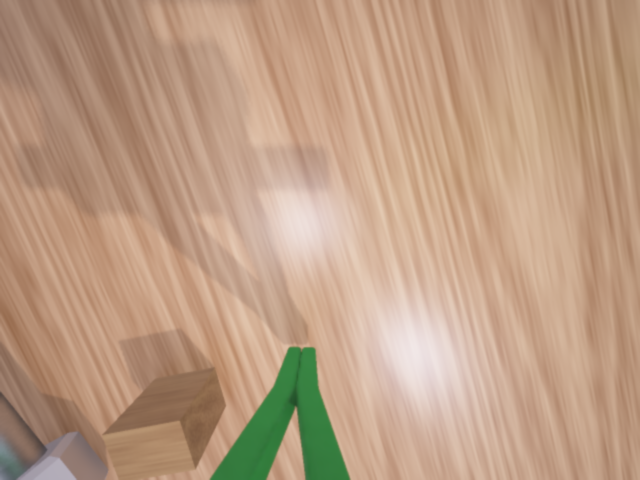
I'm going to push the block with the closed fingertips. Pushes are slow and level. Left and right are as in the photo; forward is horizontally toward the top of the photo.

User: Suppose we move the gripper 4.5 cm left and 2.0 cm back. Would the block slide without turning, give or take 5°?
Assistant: Yes
